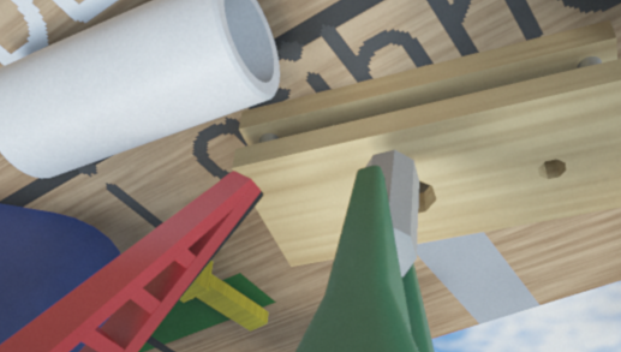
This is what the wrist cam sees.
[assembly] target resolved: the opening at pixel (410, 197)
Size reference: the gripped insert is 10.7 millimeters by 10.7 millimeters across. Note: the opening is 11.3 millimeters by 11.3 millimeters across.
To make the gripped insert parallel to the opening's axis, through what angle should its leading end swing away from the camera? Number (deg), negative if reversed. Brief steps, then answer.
If it were straight, the gripped insert would be seen about 45° from end-on
It's seen about 27° from end-on
Its rear end leans 45 - 27 = 18° closer to the camera, so its leading end points farther from the camera
=> -18
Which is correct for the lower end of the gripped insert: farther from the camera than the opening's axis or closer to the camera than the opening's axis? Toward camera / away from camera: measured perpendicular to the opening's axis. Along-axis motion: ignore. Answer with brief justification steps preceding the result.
Leading end at (390,175), opening at (410,197)
Gap along the axis ≈ 8.9 mm
Pushed straight in, it lands at (389,145)
Its miss has a component of 53.0 px closer to the camera
Scale that way ≈ 3.28 px/mm
Offset = 53.0 / 3.28 = 16.2 mm
=> Closer
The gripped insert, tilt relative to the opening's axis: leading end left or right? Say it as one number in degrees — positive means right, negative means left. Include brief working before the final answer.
Leading end at (390,175)
10 mm back along its center line: (388,199)
If it were straight, that would be at (391,212)
The difference has a component of 2.9 px left
At about 5.24 px/mm, that's 2.9 / 5.24 = 0.6 mm
Its rear end leans asin(0.6 / 10) = 3° that way, so its leading end points right
=> 3
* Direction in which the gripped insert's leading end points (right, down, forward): [0.12, -0.53, 0.84]
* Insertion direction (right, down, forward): [0.04, -0.76, 0.64]
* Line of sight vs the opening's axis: 47°
